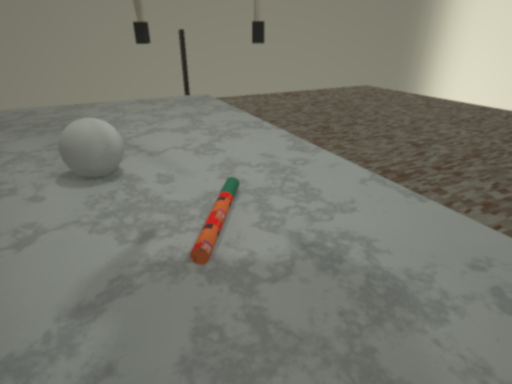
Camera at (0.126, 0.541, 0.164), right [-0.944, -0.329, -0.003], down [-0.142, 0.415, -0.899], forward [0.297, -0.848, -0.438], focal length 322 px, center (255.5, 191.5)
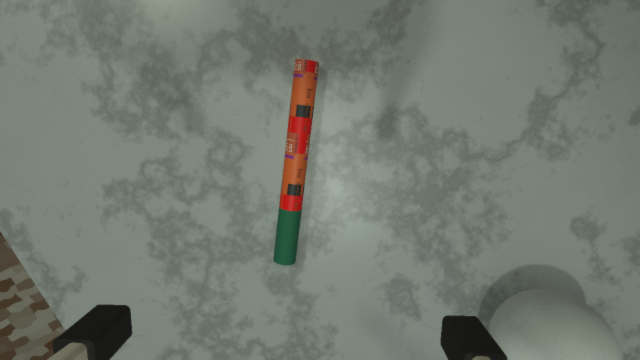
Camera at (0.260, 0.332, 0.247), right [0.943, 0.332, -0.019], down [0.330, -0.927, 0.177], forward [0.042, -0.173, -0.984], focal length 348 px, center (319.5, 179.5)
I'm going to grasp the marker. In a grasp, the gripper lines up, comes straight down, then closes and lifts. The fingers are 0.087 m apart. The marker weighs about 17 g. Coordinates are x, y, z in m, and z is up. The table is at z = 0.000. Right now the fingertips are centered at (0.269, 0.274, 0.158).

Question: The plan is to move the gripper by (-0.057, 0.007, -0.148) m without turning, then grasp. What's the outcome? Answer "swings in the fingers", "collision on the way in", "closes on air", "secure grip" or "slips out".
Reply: collision on the way in
